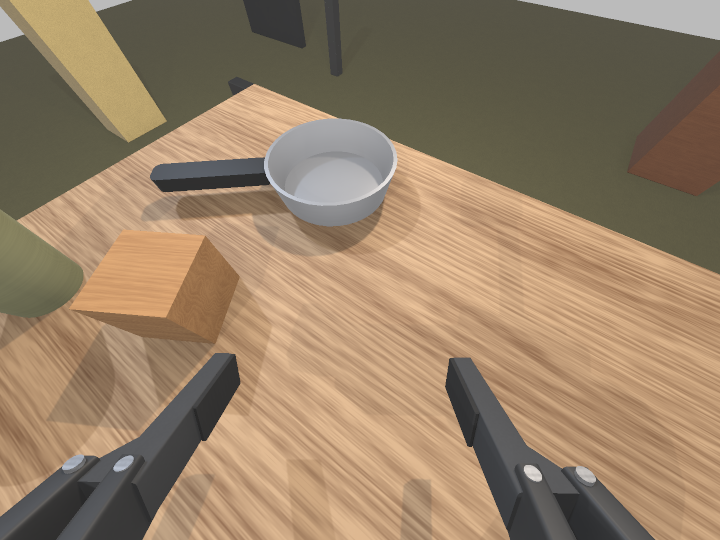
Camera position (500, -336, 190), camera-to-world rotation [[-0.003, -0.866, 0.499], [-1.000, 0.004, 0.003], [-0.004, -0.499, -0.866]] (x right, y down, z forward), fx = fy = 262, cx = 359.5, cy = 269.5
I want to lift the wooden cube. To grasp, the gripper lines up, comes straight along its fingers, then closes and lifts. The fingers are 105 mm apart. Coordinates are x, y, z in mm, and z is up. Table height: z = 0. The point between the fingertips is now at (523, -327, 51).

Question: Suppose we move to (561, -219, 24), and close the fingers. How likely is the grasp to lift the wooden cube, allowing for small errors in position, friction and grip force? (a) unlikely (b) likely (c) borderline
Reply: b

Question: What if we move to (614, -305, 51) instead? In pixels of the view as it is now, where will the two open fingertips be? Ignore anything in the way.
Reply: (237, 226) and (392, 228)

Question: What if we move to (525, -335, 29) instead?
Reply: (268, 371) and (449, 374)
